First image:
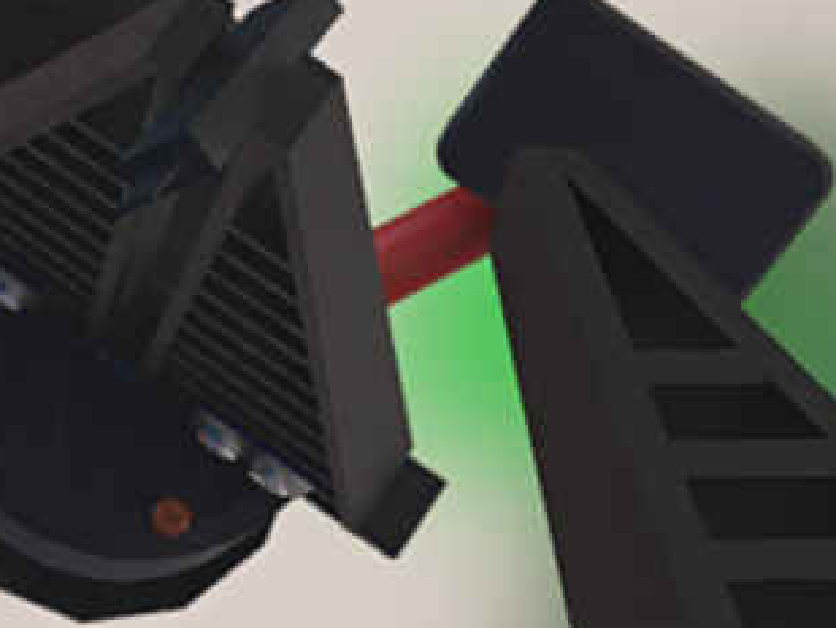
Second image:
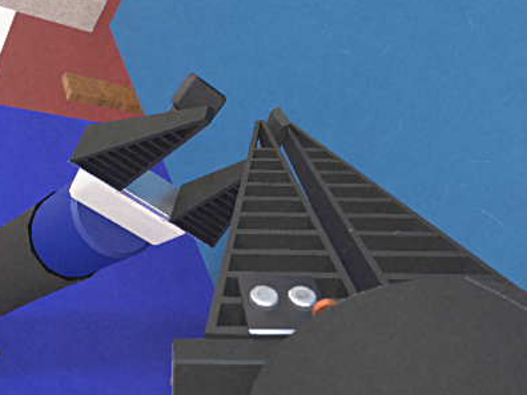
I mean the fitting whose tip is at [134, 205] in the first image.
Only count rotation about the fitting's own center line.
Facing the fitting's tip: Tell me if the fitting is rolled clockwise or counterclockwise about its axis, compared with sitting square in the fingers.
Clockwise
